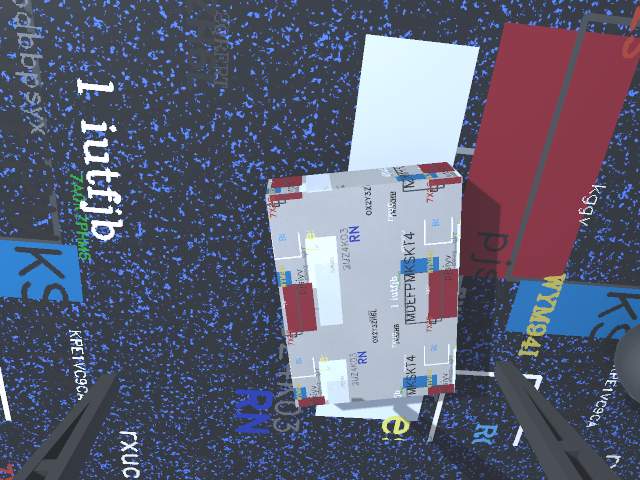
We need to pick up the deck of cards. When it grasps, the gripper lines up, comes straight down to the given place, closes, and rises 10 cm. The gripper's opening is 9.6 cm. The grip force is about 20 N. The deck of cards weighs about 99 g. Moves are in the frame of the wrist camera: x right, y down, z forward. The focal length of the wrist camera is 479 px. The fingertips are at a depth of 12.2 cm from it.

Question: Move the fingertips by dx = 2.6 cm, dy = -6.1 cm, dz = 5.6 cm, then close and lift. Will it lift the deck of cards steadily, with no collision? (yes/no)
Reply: no

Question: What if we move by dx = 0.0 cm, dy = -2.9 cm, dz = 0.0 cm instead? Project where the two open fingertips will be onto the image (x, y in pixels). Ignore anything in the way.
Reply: (118, 263) and (495, 254)

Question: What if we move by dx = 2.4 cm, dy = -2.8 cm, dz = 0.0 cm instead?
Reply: (212, 269) and (586, 259)
